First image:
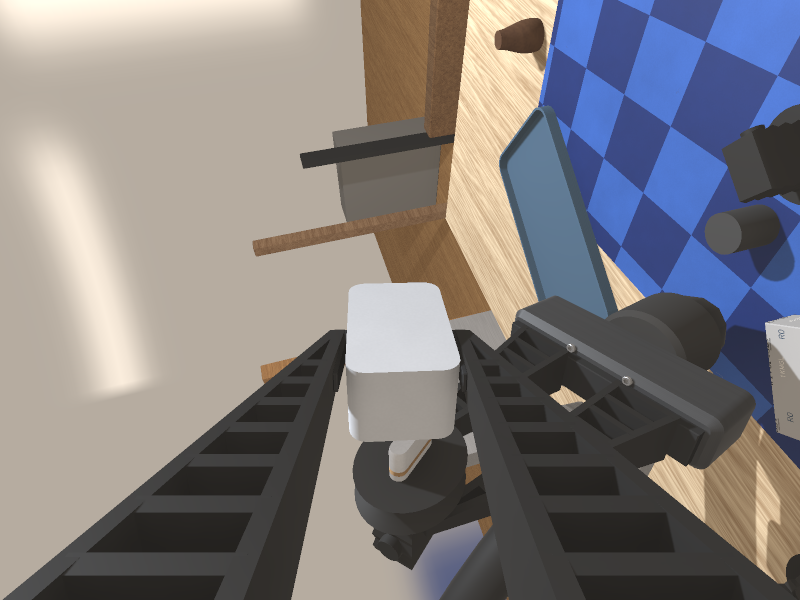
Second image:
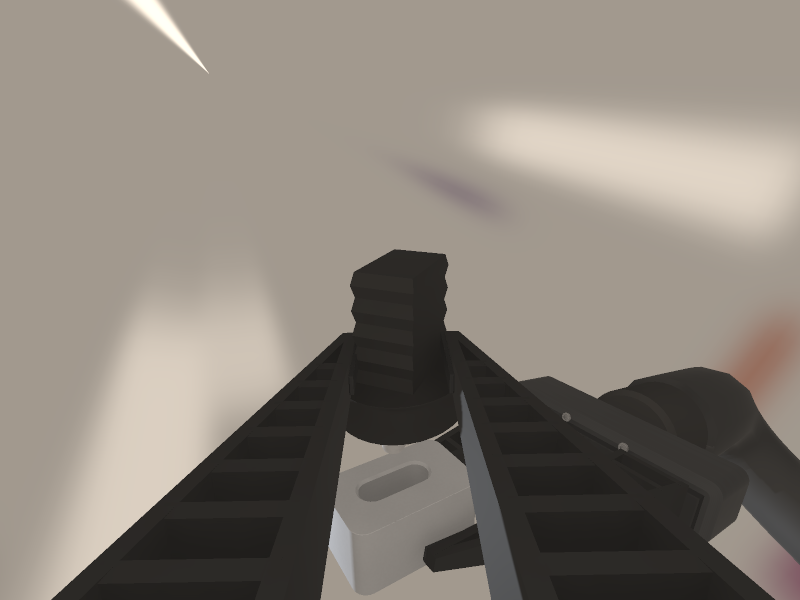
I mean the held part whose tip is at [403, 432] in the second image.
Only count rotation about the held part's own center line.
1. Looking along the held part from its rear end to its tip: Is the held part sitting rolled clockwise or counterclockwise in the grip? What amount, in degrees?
23° clockwise
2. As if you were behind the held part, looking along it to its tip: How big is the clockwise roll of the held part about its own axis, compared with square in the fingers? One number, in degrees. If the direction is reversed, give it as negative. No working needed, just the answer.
23
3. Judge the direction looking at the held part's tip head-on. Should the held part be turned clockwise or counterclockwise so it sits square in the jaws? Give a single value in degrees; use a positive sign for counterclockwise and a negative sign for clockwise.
-23
